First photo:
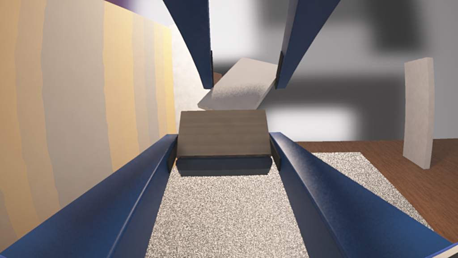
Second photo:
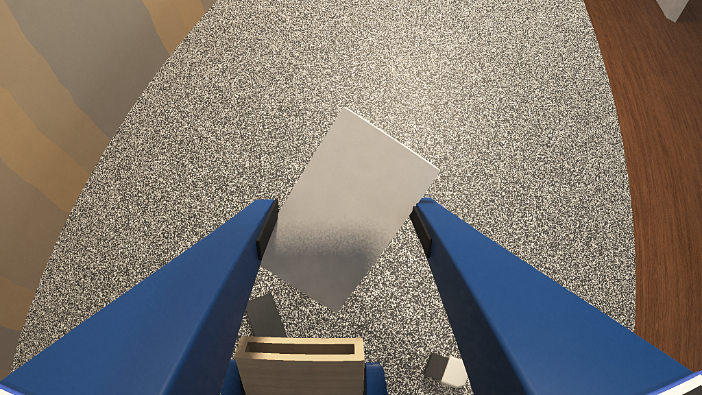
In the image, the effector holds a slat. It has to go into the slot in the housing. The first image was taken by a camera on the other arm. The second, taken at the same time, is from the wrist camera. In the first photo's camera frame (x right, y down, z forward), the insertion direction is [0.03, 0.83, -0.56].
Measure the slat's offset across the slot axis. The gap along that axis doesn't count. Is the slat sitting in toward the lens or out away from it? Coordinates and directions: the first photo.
out
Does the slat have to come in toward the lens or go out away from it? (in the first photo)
in
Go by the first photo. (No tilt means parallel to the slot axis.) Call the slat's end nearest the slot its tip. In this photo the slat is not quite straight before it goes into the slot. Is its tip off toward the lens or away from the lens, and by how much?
Toward the lens, 2°
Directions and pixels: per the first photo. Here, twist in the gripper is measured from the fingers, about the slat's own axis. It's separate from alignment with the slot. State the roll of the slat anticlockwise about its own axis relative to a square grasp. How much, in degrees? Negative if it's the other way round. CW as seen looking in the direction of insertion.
-9
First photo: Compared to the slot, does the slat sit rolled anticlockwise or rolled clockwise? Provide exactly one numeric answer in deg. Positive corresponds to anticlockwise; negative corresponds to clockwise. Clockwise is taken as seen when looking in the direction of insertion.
-10
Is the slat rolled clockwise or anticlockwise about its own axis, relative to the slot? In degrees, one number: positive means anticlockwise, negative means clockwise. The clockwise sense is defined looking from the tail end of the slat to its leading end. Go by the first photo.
-10
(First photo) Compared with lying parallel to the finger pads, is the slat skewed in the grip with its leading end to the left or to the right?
left
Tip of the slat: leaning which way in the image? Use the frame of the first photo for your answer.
Left
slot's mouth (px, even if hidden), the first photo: [223, 116]
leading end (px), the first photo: [219, 113]
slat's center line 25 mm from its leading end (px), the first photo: [242, 86]
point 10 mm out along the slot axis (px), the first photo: [223, 100]
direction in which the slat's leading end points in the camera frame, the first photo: [-0.52, 0.68, -0.52]
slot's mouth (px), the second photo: [299, 348]
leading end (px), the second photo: [294, 285]
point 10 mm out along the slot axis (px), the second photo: [296, 323]
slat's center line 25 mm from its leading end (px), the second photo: [337, 221]
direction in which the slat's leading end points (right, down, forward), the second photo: [-0.54, 0.81, 0.24]
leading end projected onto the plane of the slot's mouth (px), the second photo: [298, 318]
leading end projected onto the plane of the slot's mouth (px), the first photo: [220, 134]
